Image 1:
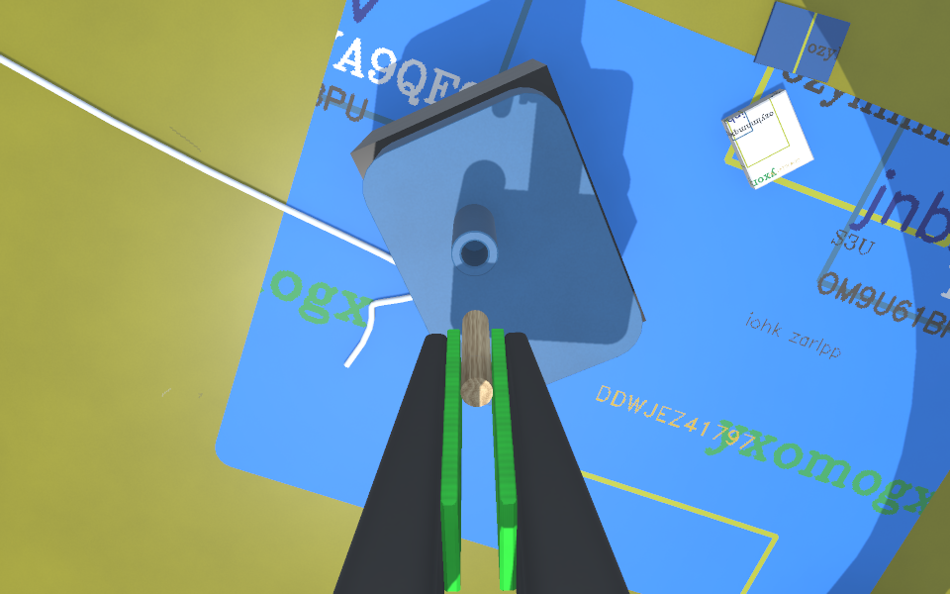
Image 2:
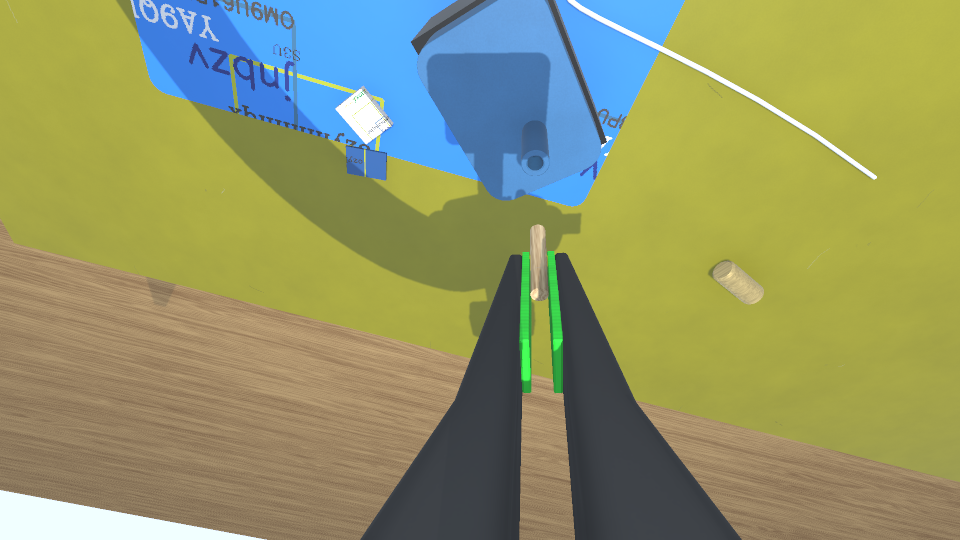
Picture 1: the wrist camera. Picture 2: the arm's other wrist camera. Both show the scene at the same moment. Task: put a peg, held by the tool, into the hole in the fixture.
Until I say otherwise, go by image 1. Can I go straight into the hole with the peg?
Yes. It's lined up and straight, so push it straight in.
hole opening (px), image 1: (474, 254)
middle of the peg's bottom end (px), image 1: (475, 322)
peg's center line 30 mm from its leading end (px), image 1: (476, 382)
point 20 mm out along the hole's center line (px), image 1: (475, 275)
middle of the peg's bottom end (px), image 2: (537, 230)
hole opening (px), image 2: (535, 163)
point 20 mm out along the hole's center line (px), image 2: (535, 185)
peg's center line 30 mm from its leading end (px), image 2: (539, 285)
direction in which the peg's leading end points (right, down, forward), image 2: [0.08, -0.65, 0.76]
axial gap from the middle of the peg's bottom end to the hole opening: 53.6 mm
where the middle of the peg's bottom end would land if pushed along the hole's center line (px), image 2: (535, 163)
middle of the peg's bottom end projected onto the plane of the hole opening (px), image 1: (474, 254)
